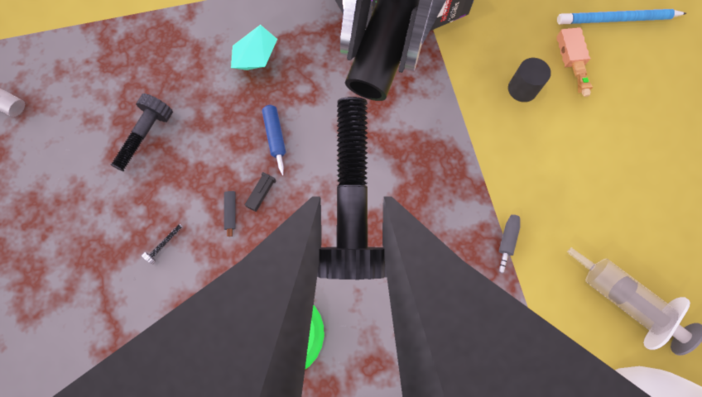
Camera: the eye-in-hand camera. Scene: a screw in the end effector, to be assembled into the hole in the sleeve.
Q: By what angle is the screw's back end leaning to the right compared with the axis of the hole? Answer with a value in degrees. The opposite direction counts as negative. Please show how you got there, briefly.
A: Tip at [352, 100]
50 mm back along its center line: [352, 258]
If it were straight, that would be at [293, 248]
The difference has a component of 58.4 px to the right
At about 3.25 px/mm, that's 58.4 / 3.25 = 18.0 mm
Its back end leans asin(18.0 / 50) = 21° that way, so its tip points to the left
Answer: +21
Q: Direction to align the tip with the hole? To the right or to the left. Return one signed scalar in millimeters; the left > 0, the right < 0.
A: -2.6
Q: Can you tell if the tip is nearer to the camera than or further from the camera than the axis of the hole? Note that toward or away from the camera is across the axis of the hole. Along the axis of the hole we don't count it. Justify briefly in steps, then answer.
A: Tip at [352, 100], hole at [365, 90]
Gap along the axis ≈ 1.8 mm
Pushed straight in, it lands at [354, 95]
Its miss has a component of 9.4 px further from the camera
Scale that way ≈ 1.11 px/mm
Offset = 9.4 / 1.11 = 8.5 mm
Answer: Further
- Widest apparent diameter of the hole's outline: 34 px
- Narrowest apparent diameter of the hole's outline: 12 px
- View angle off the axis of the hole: 70°
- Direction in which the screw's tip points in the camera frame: [0.00, -1.00, 0.08]
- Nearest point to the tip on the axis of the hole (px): [363, 95]
